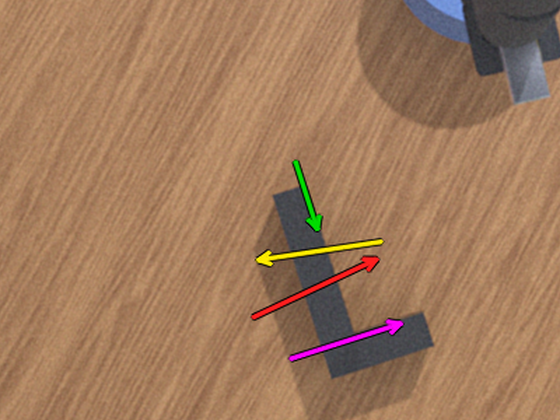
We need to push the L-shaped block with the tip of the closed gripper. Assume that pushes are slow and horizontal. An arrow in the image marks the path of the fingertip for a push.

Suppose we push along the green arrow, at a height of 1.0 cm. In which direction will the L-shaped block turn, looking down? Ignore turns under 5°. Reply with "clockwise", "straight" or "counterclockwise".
straight
